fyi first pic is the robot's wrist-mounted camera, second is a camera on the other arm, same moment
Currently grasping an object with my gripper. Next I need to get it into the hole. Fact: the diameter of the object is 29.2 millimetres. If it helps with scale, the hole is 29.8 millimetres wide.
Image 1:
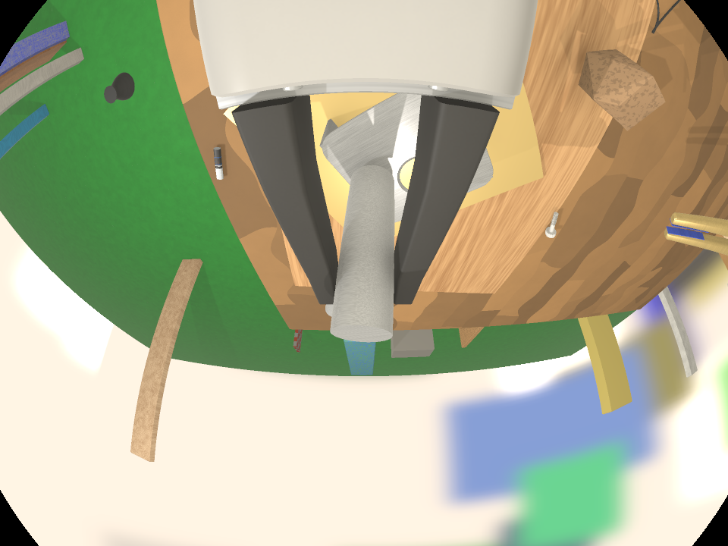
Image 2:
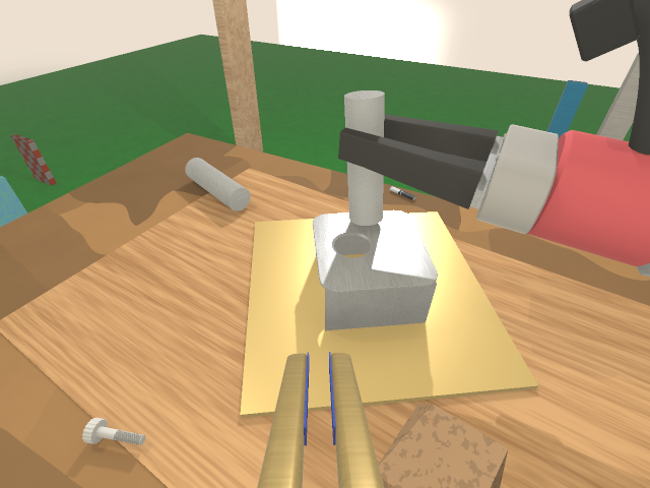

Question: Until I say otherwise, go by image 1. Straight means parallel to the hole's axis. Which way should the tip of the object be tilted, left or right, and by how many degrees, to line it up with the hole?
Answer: Left, 5.2 degrees

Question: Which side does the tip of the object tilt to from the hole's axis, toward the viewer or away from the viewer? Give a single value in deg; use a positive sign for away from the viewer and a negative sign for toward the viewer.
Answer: -6.3

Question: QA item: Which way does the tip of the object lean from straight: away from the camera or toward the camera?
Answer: The tip leans 6.3° toward the camera.
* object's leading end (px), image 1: [372, 182]
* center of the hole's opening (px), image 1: [421, 176]
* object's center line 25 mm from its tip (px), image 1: [370, 208]
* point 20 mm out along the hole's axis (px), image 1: [426, 193]
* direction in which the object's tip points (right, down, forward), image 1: [0.07, -0.88, 0.46]
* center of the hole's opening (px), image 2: [352, 244]
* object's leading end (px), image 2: [366, 217]
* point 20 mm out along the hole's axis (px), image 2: [353, 225]
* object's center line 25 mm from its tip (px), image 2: [365, 191]
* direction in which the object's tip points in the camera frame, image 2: [0.08, 0.83, 0.55]
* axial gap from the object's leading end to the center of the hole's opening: 5.5 mm
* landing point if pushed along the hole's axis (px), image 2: [365, 222]
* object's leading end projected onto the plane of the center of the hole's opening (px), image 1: [372, 177]

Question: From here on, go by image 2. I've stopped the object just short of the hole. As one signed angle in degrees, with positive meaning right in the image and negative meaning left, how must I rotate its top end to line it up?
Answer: 5.4°

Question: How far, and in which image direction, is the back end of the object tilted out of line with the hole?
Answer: 5.4° to the left

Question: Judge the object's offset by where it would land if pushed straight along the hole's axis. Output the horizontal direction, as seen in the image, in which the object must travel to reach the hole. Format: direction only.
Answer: left

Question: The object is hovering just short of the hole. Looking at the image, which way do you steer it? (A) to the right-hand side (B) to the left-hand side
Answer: B
